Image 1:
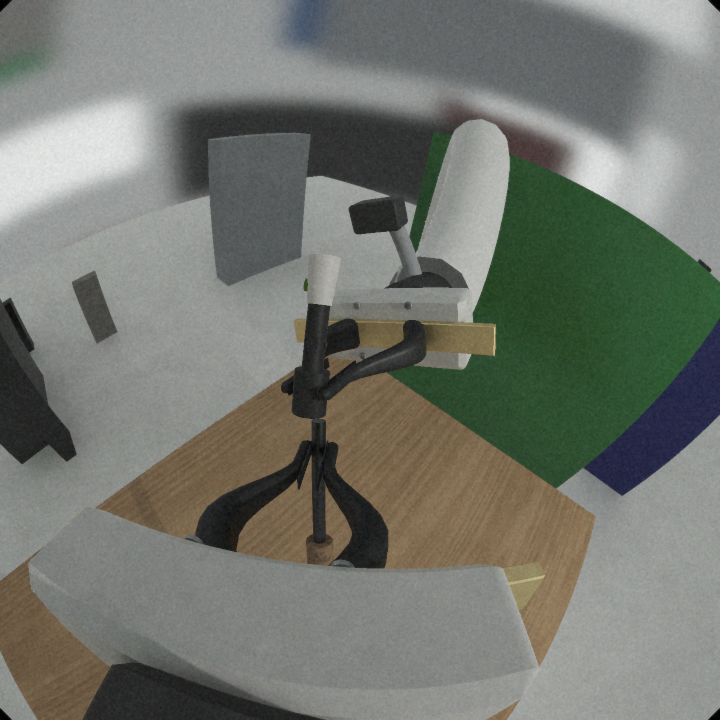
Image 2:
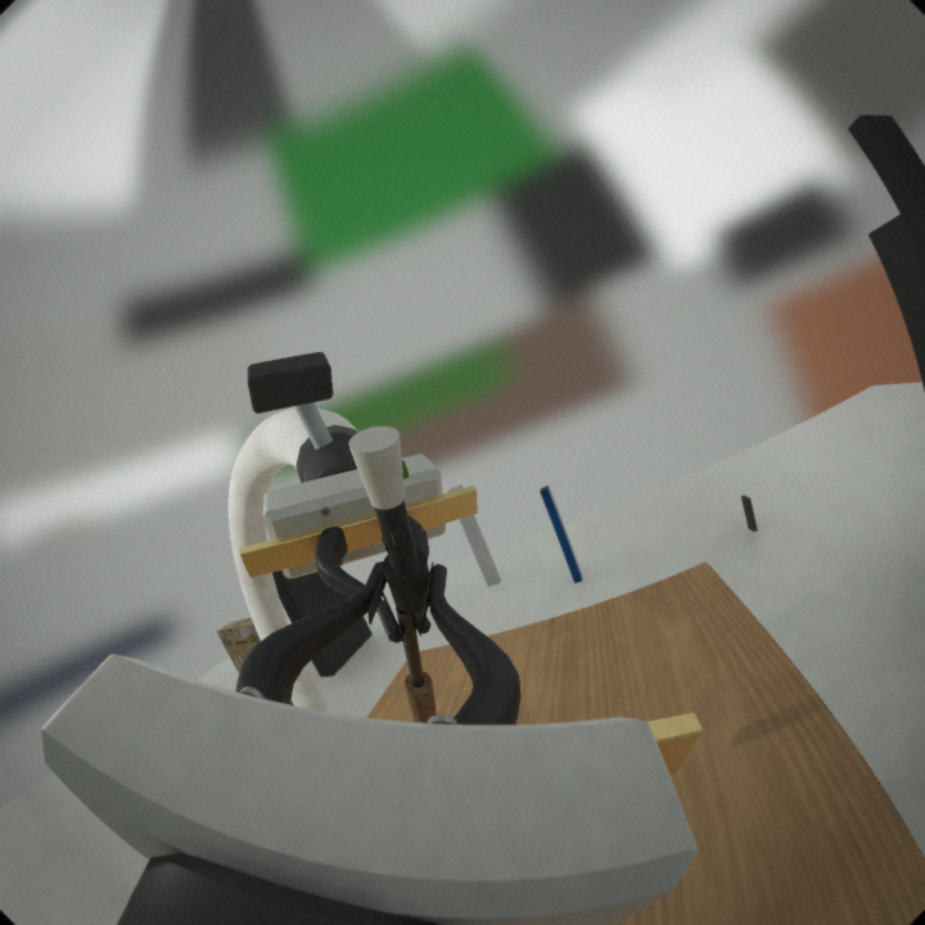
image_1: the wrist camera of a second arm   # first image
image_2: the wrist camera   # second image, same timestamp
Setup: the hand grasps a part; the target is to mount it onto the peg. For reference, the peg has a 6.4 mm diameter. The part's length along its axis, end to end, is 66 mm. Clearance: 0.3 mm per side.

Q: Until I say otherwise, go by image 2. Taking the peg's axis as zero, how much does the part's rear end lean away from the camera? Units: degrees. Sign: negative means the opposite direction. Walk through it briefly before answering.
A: Leading end at [414, 597]
50 mm back along its center line: [385, 488]
If it were straight, that would be at [401, 488]
The difference has a component of 2.5 px further from the camera
At about 2.11 px/mm, that's 2.5 / 2.11 = 1.2 mm
Its rear end leans asin(1.2 / 50) = 1° that way, so its leading end points nearer to the camera
=> 1

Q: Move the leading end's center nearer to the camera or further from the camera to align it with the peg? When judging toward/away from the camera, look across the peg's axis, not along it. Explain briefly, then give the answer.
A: Image 2: leading end at [414, 597], peg at [404, 607]
Image 1: leading end at [308, 413], peg at [318, 420]
Let g be the gap along the axis, d the offset away from image 2's camera, and s the offset to the right in image 2
s ≈ 4.1 mm
In image 2 it looks 3.1 mm out along the axis: 0.59 g + 0.8 d - 0.02 s = 3.1
In image 1 it looks 3.2 mm out along the axis: 0.96 g - 0.26 d + 0.11 s = 3.2
Solving: g = 3.3 mm, d = 1.6 mm
=> nearer

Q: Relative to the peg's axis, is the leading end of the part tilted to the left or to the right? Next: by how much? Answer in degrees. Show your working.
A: Leading end at [414, 597]
50 mm back along its center line: [385, 488]
If it were straight, that would be at [401, 488]
The difference has a component of 15.8 px to the left
At about 3.52 px/mm, that's 15.8 / 3.52 = 4.5 mm
Its rear end leans asin(4.5 / 50) = 5° that way, so its leading end points to the right
=> right, 5°

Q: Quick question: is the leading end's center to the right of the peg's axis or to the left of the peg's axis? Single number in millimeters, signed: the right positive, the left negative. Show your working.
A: Leading end at [414, 597], peg at [404, 607]
Gap along the axis ≈ 3.3 mm
Pushed straight on, it lands at [414, 602]
Its miss has a component of 11.1 px to the right
Scale that way ≈ 2.71 px/mm
Offset = 11.1 / 2.71 = 4.1 mm
=> 4.1
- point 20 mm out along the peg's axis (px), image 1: [319, 375]
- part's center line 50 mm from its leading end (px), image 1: [320, 295]
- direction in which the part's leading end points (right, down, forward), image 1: [-0.12, 0.98, 0.14]
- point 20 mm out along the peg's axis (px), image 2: [398, 572]
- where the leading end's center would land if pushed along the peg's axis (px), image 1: [308, 420]
